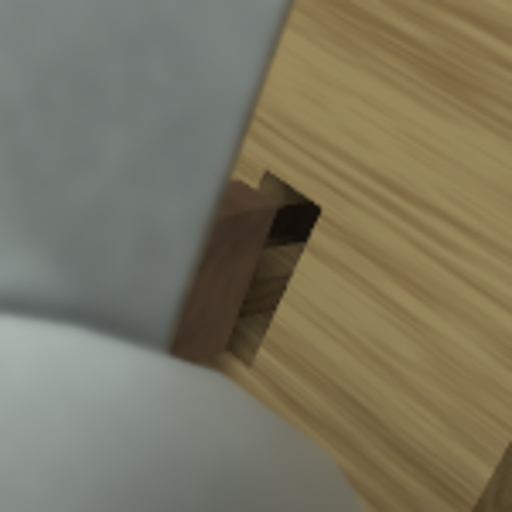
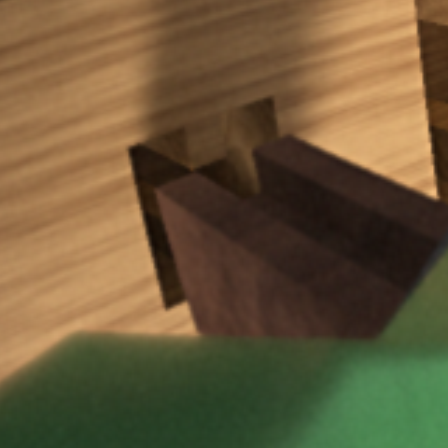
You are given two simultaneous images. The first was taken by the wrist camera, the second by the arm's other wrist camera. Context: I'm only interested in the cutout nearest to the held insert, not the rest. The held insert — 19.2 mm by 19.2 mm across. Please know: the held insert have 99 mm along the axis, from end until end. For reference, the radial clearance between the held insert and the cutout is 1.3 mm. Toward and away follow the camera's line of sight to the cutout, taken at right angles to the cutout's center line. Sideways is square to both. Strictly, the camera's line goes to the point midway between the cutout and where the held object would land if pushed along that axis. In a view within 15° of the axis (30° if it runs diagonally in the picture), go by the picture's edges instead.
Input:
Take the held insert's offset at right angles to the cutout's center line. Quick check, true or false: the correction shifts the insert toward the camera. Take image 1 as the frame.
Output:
False
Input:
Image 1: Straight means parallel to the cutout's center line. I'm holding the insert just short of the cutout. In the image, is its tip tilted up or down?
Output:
Up
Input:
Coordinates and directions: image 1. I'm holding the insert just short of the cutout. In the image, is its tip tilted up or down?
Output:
Up
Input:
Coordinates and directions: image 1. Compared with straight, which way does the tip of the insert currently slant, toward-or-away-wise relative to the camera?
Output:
Away from the camera
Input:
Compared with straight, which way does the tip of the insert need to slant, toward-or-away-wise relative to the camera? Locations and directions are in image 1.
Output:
Toward the camera
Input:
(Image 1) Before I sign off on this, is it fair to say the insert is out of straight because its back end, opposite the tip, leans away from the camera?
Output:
No
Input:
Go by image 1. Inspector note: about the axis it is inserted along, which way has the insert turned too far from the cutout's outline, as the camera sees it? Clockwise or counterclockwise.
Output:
counterclockwise
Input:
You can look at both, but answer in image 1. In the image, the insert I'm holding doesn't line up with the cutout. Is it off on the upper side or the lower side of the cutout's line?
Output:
upper
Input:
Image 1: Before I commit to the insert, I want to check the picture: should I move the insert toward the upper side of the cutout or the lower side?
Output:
Move it toward the lower side in the picture.
